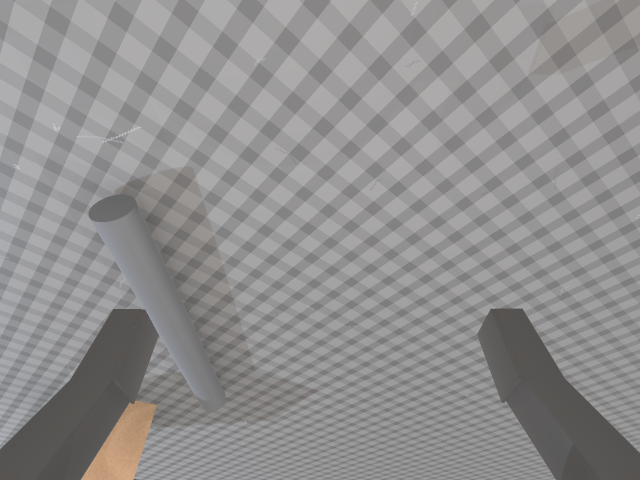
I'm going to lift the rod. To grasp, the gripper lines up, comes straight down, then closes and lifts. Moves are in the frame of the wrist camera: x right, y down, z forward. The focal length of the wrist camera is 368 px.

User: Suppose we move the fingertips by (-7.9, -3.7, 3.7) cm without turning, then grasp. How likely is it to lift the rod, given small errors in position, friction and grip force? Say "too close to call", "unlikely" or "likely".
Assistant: too close to call
